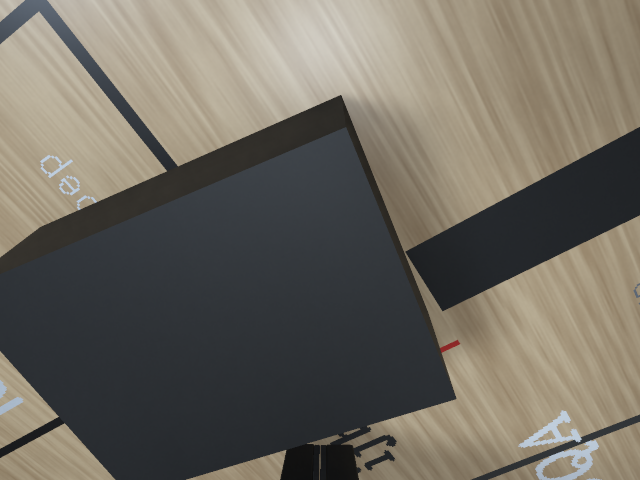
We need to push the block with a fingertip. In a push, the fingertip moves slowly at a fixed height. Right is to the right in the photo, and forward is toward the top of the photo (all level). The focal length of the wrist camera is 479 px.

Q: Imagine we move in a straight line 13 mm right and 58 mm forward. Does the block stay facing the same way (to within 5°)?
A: No
